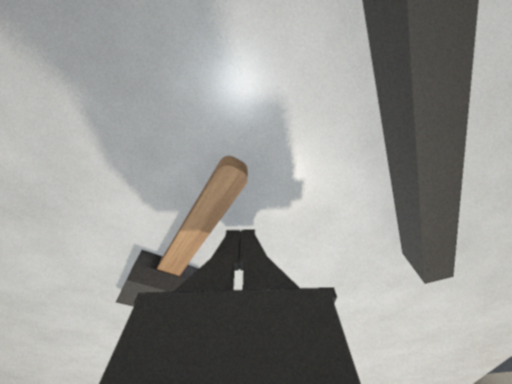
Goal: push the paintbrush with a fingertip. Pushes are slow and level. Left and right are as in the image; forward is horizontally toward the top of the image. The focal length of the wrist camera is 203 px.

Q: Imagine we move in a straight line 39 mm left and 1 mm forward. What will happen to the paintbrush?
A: It slides, and turns counterclockwise by about 15° (seen from above).
